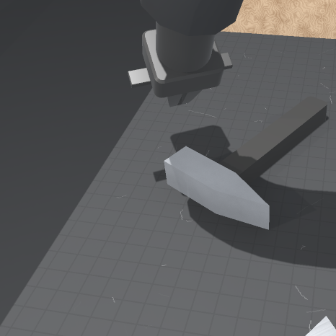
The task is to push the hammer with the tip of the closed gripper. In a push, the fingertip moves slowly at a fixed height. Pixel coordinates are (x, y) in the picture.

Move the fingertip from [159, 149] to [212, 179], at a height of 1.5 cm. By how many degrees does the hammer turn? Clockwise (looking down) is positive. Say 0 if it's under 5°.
0
